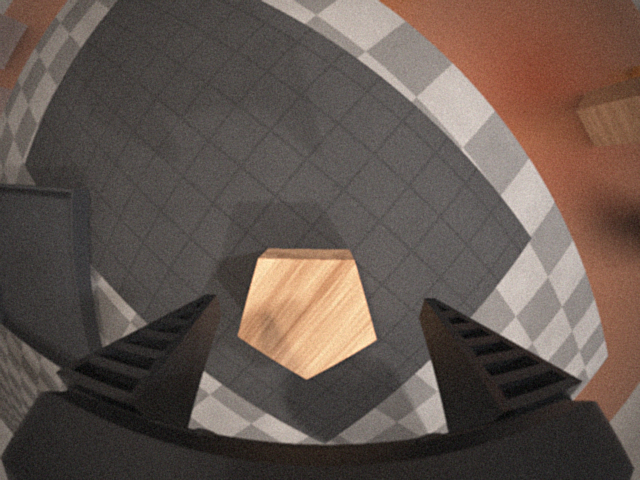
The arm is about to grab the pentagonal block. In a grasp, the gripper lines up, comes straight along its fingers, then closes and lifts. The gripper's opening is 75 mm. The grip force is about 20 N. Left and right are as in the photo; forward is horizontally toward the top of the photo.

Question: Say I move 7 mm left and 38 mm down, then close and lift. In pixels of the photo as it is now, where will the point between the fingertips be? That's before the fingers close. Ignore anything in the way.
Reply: (306, 278)

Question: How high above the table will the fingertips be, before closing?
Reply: 23 mm

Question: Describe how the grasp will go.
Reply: It's held firmly, and lifts cleanly.

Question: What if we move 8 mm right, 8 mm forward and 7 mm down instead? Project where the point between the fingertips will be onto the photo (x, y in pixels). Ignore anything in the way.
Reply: (343, 282)

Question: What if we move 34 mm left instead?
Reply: (227, 307)

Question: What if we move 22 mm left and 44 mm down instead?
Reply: (278, 274)
